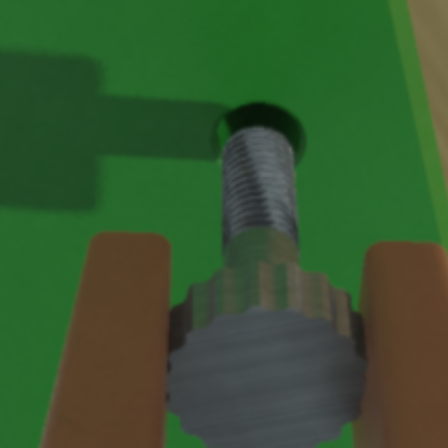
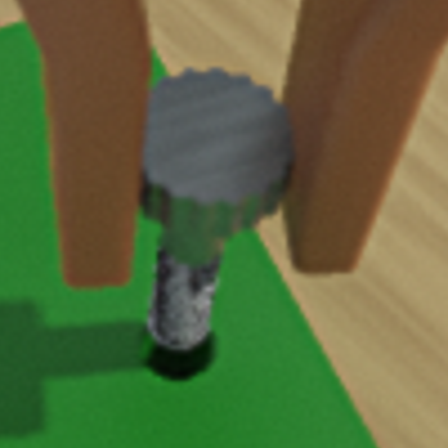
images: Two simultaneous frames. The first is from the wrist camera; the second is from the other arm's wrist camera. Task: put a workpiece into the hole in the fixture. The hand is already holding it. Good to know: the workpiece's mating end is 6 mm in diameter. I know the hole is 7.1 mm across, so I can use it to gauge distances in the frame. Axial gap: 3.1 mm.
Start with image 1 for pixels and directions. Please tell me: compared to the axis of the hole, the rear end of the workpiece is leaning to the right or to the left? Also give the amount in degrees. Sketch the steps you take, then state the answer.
Tip at (257, 155)
20 mm back along its center line: (262, 308)
If it were straight, that would be at (245, 307)
The difference has a component of 17.5 px to the right
At about 13.69 px/mm, that's 17.5 / 13.69 = 1.3 mm
Its rear end leans asin(1.3 / 20) = 4° that way, so its tip points to the left
Answer: 4° right
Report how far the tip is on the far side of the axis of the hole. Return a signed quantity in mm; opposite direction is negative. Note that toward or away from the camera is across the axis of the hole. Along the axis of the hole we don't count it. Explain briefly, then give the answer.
Image 1: tip at (257, 155), hole at (258, 141)
Image 2: tip at (177, 324), hole at (177, 347)
Let g be the gap along the axis, d the offset away from image 1's camera, and s the offset to the right in image 1
s ≈ 0.0 mm
In image 1 it looks 1.2 mm out along the axis: 0.54 g + 0.84 d = 1.2
In image 2 it looks 2.2 mm out along the axis: 0.53 g - 0.84 d + 0.14 s = 2.2
Solving: g = 3.2 mm, d = -0.6 mm
Answer: -0.6
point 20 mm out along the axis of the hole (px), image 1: (247, 288)
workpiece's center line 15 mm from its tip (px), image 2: (193, 232)
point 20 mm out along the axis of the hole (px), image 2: (184, 226)
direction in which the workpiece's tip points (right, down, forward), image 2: [-0.02, 0.45, 0.89]
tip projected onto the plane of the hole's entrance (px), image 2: (176, 341)
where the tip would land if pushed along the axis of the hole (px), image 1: (258, 134)
